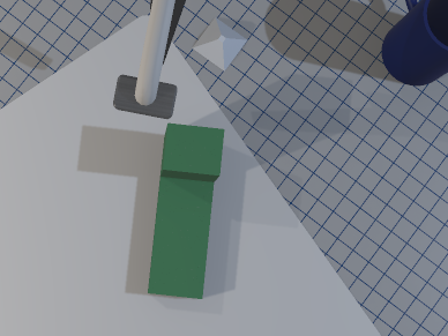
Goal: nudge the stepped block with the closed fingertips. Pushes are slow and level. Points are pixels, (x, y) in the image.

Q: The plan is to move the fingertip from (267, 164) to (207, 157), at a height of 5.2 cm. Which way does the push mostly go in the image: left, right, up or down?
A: left

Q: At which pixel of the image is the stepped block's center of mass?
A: (186, 190)

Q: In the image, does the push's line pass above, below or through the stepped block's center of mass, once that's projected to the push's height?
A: Above it

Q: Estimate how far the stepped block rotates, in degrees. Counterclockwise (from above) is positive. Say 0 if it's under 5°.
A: 10
